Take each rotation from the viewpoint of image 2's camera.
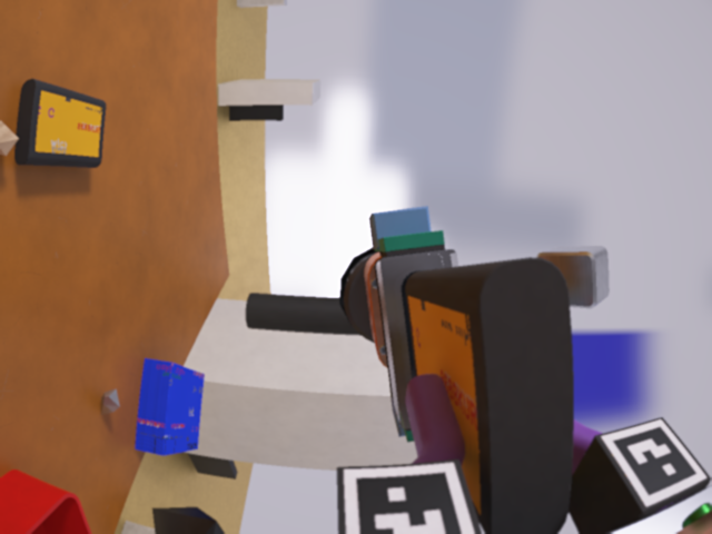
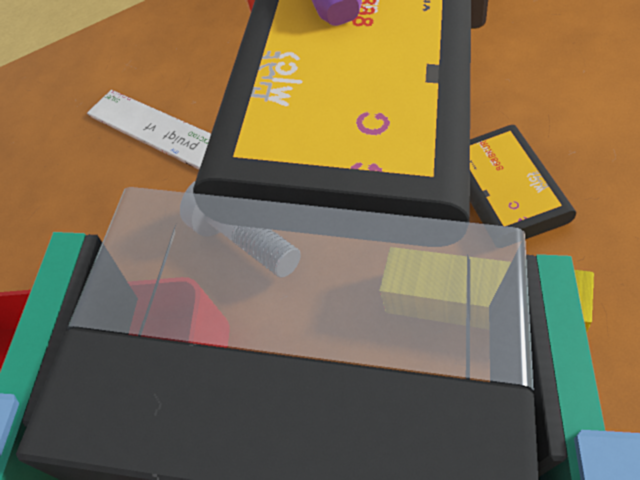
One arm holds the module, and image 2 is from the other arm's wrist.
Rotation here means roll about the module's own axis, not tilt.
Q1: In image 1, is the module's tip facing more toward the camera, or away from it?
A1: away
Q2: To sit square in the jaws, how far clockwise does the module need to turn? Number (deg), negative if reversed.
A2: -7
